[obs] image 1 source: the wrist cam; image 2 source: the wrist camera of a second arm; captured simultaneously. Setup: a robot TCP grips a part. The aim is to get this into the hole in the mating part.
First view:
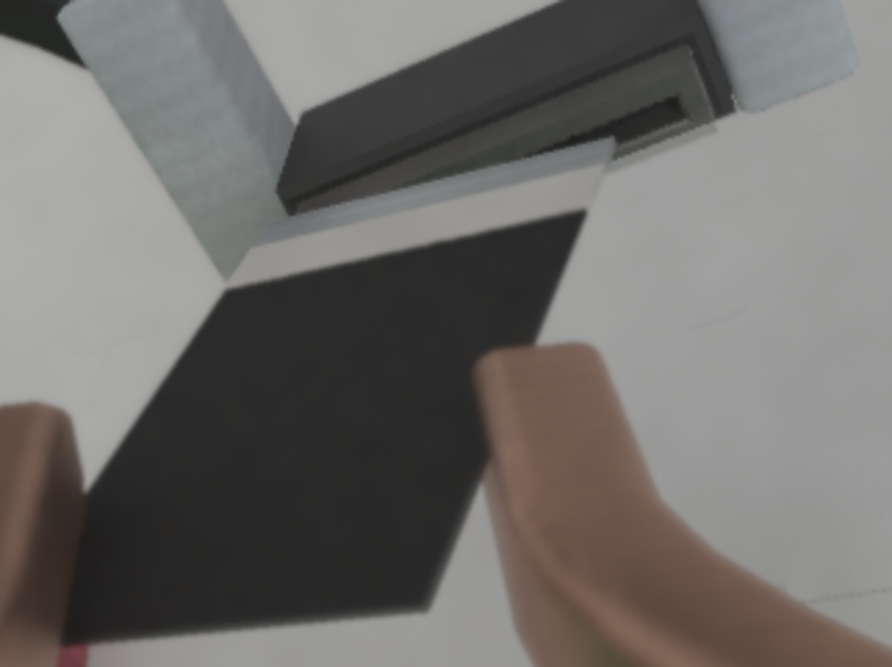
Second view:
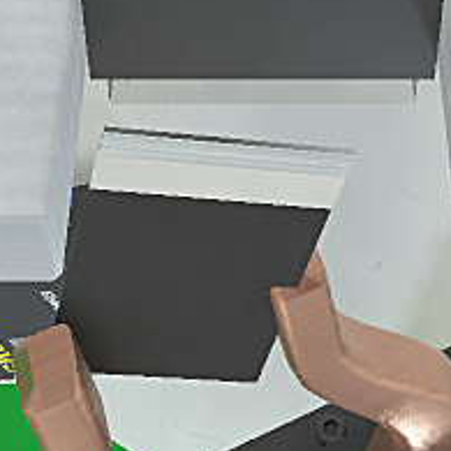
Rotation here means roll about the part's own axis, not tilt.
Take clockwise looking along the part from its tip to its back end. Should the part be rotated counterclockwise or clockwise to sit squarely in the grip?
Counterclockwise

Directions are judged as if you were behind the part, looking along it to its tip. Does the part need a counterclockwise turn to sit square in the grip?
No

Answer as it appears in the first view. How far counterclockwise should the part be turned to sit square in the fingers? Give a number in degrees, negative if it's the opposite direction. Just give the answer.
-18

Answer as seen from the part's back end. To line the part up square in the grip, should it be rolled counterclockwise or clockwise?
Clockwise
